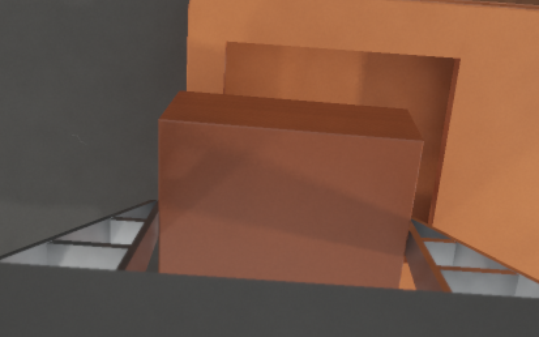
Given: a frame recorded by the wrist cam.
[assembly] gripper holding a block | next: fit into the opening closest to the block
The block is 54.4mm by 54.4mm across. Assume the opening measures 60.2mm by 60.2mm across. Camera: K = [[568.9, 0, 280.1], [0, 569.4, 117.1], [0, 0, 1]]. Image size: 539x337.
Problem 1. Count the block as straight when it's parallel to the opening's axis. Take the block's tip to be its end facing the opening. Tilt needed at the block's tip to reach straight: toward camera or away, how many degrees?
Away, 2°
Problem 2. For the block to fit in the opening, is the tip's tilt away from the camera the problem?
No
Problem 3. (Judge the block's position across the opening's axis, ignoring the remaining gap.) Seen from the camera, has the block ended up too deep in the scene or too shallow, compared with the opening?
Too deep
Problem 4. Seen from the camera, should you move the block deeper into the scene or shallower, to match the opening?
Shallower
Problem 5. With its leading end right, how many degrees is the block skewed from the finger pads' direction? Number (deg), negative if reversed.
2
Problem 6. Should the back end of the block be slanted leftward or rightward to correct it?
It should be slanted rightward.
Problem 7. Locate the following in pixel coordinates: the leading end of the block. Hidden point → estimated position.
[284, 200]
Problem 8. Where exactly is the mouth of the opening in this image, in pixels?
[331, 159]
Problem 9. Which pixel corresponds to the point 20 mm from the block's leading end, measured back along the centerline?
[281, 243]
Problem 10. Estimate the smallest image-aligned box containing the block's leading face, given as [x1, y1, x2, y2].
[177, 90, 407, 299]
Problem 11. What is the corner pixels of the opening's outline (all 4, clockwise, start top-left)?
[225, 41], [460, 58], [426, 264], [216, 250]
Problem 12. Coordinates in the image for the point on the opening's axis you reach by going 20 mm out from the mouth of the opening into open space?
[338, 191]
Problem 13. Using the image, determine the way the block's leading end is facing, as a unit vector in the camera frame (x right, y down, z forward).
[0.04, -0.33, 0.94]
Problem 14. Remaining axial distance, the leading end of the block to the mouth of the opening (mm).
11.6 mm
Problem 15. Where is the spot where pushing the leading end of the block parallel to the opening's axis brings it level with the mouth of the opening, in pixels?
[284, 182]
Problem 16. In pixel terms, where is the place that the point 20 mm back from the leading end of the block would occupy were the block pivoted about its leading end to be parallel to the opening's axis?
[284, 240]
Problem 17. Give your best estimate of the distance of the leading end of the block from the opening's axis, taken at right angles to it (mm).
14.4 mm
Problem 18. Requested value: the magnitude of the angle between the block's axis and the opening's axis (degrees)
3°
